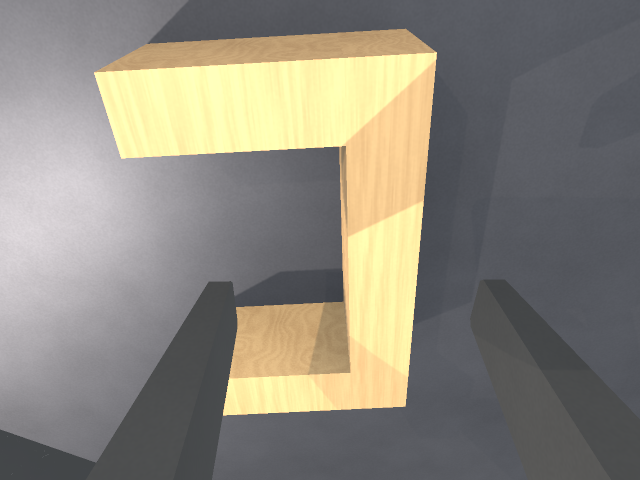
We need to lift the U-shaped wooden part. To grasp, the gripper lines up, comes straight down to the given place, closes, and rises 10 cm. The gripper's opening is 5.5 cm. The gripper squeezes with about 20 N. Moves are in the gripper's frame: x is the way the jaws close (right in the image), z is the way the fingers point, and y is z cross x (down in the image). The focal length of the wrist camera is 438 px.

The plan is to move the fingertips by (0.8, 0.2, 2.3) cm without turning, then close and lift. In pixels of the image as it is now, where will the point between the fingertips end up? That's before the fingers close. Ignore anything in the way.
(378, 249)

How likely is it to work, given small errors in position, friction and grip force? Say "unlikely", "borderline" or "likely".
likely
